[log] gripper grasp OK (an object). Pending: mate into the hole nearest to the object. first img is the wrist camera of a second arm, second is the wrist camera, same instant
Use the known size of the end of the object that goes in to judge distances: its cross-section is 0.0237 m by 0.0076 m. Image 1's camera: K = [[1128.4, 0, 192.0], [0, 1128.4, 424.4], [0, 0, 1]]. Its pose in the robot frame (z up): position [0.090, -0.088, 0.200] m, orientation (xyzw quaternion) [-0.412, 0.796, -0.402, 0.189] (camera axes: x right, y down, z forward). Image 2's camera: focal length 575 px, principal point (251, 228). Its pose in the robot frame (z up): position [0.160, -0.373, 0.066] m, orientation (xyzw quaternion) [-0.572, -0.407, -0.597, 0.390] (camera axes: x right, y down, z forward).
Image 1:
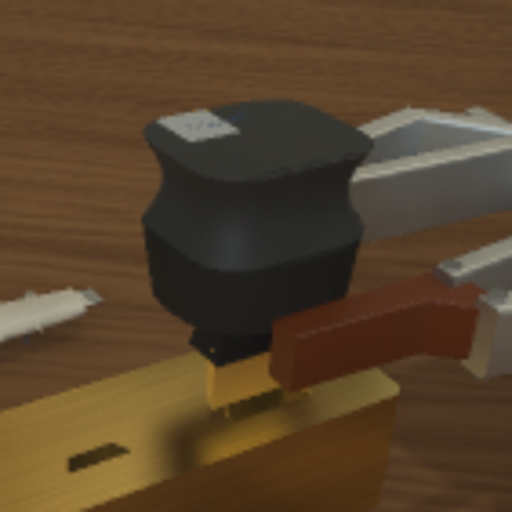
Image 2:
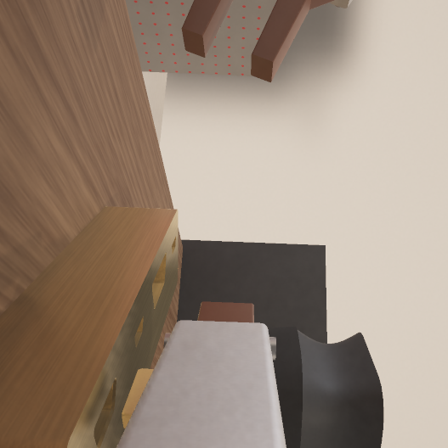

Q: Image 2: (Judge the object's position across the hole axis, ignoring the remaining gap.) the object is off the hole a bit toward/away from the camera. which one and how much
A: away, 5.4 mm
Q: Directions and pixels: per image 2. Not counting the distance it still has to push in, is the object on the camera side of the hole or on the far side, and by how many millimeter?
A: On the far side, 5.4 mm.
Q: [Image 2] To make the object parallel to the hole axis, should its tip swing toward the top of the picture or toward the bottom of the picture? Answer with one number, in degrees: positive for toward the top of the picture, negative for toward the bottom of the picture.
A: -2
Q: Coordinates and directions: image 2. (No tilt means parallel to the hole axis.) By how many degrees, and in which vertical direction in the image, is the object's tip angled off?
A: 2° up
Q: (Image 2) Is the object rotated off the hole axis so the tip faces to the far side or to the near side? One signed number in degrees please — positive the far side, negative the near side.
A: -1
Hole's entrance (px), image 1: (263, 398)
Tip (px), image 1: (243, 389)
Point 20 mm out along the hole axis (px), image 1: (269, 332)
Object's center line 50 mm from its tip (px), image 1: (253, 205)
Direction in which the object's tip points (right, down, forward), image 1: [-0.02, 0.81, 0.58]
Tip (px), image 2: (130, 400)
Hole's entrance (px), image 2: (106, 415)
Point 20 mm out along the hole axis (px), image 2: (179, 417)
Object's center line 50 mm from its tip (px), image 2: (305, 412)
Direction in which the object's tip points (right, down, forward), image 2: [-1.00, -0.07, -0.02]
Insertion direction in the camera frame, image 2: [-1.00, -0.04, -0.02]
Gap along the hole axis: 5.2 mm
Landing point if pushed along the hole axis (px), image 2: (112, 400)
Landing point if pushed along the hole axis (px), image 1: (242, 406)
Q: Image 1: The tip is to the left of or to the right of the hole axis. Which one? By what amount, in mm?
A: Left, 5.3 mm
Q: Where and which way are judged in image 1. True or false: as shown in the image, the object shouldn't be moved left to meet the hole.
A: True
